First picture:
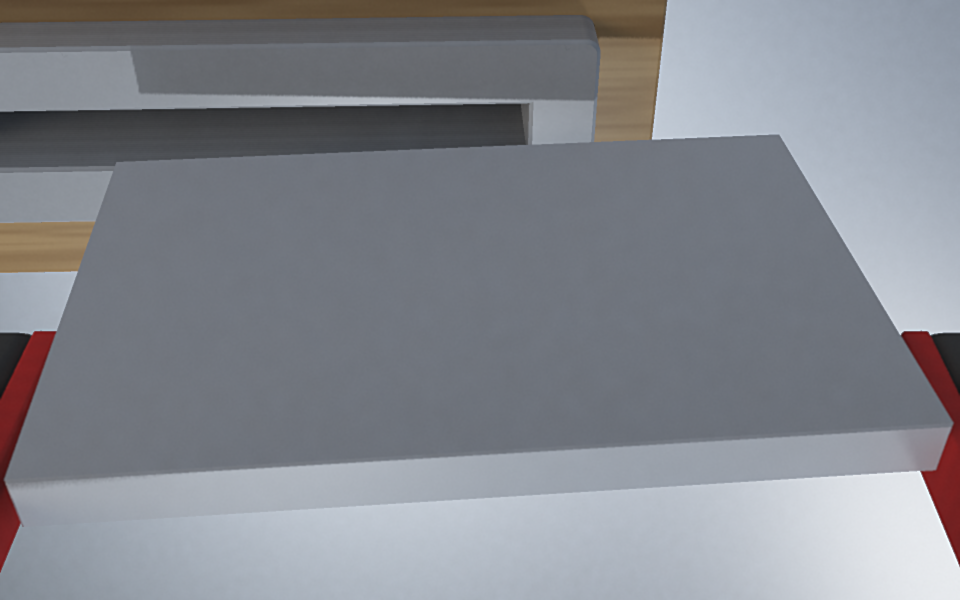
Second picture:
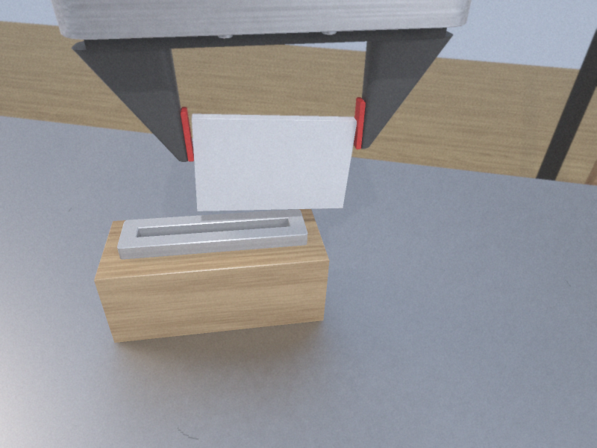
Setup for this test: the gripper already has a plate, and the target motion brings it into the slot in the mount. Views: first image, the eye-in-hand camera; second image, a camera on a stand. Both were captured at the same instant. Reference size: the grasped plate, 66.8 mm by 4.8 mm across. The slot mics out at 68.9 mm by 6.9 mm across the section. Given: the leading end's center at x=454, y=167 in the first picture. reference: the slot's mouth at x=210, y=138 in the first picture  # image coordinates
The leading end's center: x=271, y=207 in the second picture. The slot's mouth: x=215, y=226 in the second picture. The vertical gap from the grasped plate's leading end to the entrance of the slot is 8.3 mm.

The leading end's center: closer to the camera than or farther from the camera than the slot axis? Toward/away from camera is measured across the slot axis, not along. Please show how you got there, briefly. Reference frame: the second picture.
The second picture: leading end at x=271, y=207, slot at x=215, y=226
The first picture: leading end at x=454, y=167, slot at x=210, y=138
Let g be the gap along the axis, d the offset away from the second picture's camera, and s the offset to the right in the second picture
s ≈ 26.2 mm
In the second picture it looks 6.6 mm out along the axis: 0.81 g + 0.58 d - 0.05 s = 6.6
In the first picture it looks -5.1 mm out along the axis: 0.53 g - 0.79 d - 0.31 s = -5.1
Solving: g = 8.4 mm, d = 1.8 mm
Answer: Farther
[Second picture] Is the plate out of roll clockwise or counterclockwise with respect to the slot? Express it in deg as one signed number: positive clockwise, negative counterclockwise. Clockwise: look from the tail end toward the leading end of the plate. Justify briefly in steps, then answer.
Across its leading end, its midline runs from x=197, y=208 to x=341, y=205
Matched to the slot, that would run from x=197, y=208 to x=341, y=205
So it's rolled about 0°
Answer: 0
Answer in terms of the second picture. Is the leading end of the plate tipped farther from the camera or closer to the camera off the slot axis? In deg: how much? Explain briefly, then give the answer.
Leading end at x=271, y=207
30 mm back along its center line: x=275, y=146
If it were straight, that would be at x=271, y=147
The difference has a component of 0.5 px farther from the camera
At about 1.05 px/mm, that's 0.5 / 1.05 = 0.5 mm
Its tail end leans asin(0.5 / 30) = 1° that way, so its leading end points closer to the camera
Answer: Closer, 1 degree
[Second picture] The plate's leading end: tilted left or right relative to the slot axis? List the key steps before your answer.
Leading end at x=271, y=207
30 mm back along its center line: x=275, y=146
If it were straight, that would be at x=271, y=147
The difference has a component of 3.5 px right
At about 2.37 px/mm, that's 3.5 / 2.37 = 1.5 mm
Its tail end leans asin(1.5 / 30) = 3° that way, so its leading end points left
Answer: Left
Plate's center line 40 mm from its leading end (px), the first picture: x=488, y=447
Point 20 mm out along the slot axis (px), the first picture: x=176, y=246
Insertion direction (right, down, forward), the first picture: [-0.03, -0.62, 0.78]
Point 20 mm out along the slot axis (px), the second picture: x=211, y=189
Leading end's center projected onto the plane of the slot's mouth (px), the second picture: x=271, y=221
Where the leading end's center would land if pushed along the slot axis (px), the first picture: x=453, y=127
